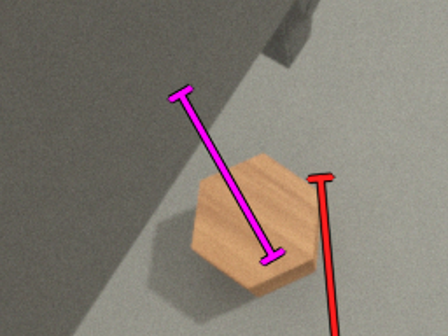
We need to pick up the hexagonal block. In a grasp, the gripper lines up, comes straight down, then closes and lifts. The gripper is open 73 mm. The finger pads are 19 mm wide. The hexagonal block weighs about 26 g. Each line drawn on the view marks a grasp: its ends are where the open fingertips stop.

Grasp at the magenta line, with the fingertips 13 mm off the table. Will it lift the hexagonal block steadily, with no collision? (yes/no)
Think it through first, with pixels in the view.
Open fingertips: (180, 94) and (272, 256)
Way in: a finger hits the hexagonal block at (293, 238).
Answer: no
